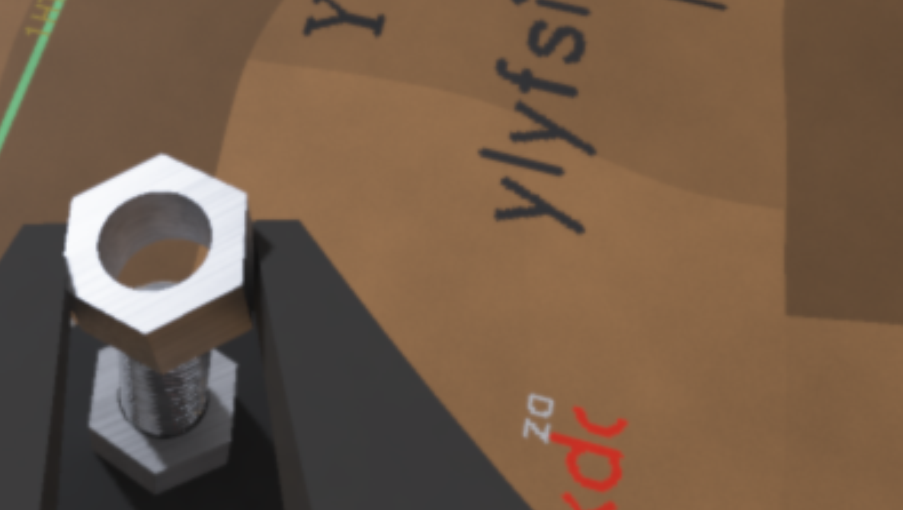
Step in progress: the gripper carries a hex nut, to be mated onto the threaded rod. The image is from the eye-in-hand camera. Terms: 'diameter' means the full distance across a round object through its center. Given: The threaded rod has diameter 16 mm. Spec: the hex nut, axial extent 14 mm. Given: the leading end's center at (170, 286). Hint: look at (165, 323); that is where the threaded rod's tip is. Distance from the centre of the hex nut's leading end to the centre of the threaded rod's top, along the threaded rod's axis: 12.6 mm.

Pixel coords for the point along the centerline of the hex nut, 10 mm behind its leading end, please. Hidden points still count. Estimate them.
(158, 252)

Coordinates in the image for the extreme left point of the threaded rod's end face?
(120, 322)

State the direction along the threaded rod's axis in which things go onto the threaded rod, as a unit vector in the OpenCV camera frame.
[0.00, 0.49, 0.87]

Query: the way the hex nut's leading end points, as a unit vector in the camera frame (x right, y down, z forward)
[0.18, 0.54, 0.82]

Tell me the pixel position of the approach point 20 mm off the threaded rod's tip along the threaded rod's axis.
(166, 267)

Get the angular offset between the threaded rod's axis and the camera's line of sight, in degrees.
24.0 deg

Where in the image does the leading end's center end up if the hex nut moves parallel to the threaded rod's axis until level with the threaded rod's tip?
(169, 320)

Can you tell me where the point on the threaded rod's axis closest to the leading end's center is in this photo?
(165, 289)

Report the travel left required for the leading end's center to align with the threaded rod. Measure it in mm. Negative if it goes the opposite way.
1

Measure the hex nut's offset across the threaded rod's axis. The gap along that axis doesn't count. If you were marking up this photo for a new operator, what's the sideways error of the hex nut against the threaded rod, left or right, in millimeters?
Right, 1 mm

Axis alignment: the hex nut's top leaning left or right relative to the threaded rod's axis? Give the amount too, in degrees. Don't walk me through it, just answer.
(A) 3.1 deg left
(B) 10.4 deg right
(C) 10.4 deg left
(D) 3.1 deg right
C

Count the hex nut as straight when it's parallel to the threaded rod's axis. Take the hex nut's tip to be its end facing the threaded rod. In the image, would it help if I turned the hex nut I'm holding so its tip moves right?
No

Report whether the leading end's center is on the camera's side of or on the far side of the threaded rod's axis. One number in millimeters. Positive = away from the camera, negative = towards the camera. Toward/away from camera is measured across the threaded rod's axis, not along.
1

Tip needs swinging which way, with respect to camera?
Away from the camera.

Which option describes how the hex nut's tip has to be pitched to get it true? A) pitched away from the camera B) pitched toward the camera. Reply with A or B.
A
